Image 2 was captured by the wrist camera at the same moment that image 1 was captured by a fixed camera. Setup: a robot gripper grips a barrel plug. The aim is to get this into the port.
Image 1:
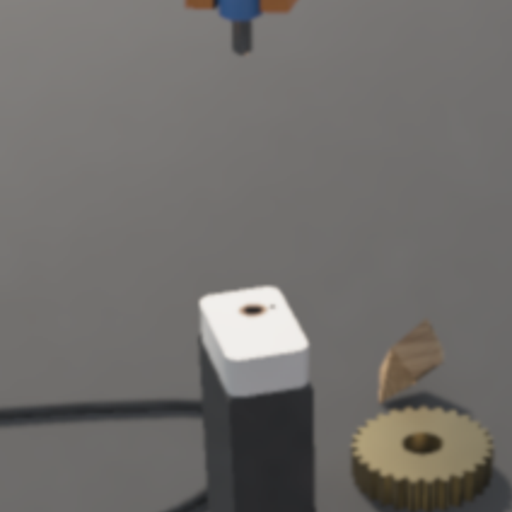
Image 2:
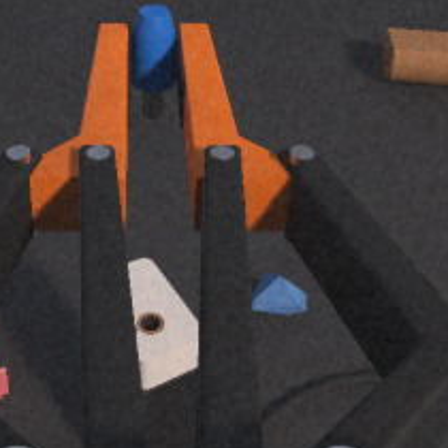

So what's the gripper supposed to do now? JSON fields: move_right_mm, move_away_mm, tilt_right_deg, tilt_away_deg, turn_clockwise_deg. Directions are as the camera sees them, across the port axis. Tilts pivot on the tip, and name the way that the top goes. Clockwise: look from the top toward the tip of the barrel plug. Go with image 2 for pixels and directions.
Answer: {"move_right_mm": 0.0, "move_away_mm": -0.2, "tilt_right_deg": 0, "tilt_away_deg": 0, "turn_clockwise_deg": 0}

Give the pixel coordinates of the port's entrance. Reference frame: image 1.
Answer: (253, 310)

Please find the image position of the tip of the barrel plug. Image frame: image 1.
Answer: (242, 52)

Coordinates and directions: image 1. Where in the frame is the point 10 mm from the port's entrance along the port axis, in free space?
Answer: (251, 279)

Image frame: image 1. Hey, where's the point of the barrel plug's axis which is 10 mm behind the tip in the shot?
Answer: (241, 16)

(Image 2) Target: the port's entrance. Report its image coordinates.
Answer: (150, 323)

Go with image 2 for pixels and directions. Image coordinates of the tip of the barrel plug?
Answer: (152, 115)

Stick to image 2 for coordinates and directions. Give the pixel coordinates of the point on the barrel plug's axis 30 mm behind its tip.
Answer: (154, 16)

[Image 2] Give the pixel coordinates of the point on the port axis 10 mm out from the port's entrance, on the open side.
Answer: (150, 300)

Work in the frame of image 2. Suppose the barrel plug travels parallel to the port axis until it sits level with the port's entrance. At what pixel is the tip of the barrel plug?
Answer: (150, 323)

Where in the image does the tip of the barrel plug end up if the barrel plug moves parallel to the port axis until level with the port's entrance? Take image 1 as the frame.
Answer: (252, 310)
